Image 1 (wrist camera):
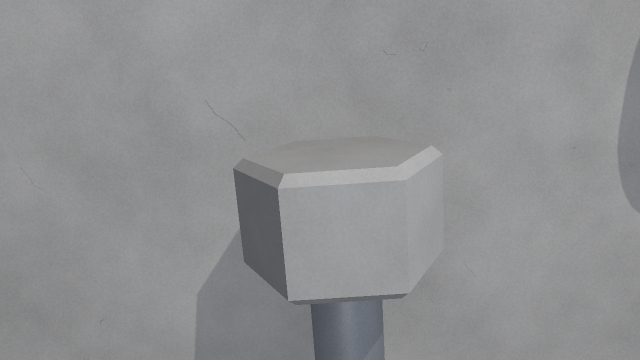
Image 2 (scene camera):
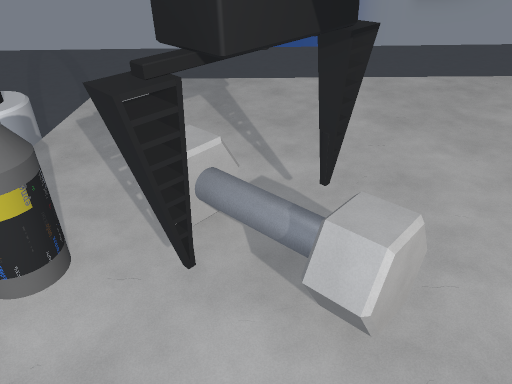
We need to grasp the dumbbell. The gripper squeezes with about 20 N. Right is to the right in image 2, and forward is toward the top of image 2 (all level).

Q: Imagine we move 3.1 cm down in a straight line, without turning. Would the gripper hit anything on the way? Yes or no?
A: Yes
